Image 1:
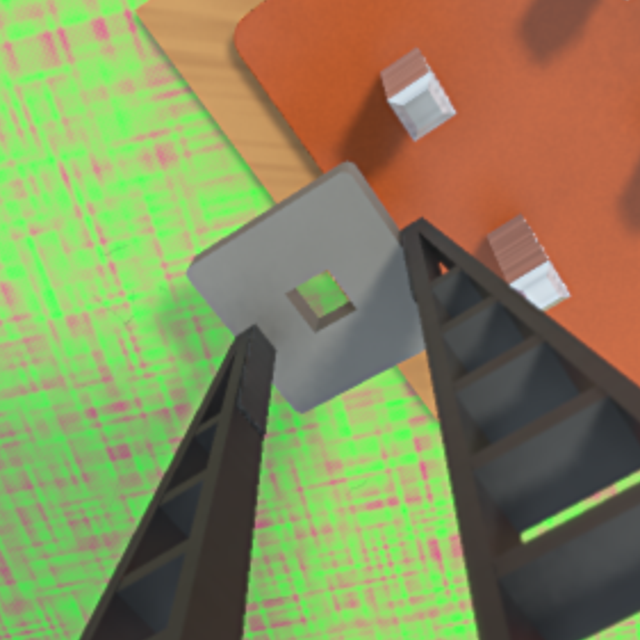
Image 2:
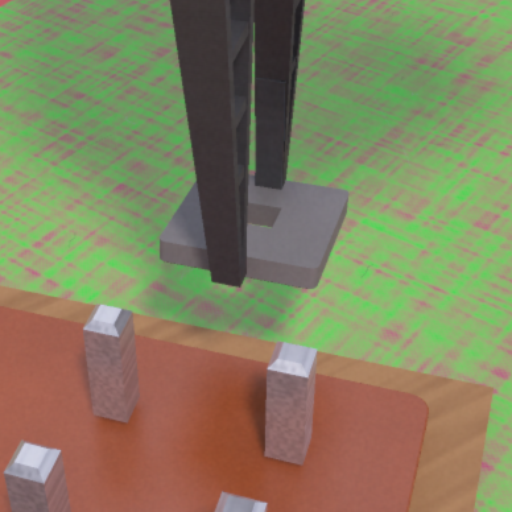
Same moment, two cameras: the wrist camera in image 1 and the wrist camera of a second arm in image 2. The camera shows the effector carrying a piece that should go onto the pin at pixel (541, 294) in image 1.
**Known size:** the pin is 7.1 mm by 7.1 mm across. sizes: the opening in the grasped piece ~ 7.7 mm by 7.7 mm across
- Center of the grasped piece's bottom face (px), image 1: (325, 287)
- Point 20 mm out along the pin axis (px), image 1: (571, 351)
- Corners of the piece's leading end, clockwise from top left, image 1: (189, 258), (350, 156), (460, 316), (303, 399)
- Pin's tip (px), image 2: (107, 314)
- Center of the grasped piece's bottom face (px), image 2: (255, 235)
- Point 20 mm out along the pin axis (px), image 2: (98, 229)
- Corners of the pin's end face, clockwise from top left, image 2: (100, 304), (121, 308), (113, 324), (92, 319)
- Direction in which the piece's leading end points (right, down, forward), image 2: [0.03, 0.84, 0.54]
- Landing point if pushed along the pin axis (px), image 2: (255, 244)
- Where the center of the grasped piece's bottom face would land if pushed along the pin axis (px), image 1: (325, 281)
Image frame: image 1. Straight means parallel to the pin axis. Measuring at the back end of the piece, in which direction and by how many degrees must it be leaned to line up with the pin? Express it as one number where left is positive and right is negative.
-7.7°
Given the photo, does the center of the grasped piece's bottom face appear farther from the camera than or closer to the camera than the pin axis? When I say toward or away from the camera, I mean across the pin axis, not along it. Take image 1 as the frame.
Closer
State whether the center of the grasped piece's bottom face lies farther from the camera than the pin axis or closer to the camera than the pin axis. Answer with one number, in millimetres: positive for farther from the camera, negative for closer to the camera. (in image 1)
-10.9
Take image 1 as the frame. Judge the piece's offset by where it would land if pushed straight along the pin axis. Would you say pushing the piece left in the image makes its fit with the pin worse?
Yes
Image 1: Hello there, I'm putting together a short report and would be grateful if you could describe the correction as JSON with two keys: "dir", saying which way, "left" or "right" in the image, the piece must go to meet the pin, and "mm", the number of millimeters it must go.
{"dir": "right", "mm": 31.6}
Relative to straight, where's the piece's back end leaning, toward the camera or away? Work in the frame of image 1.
It's leaning away from the camera.
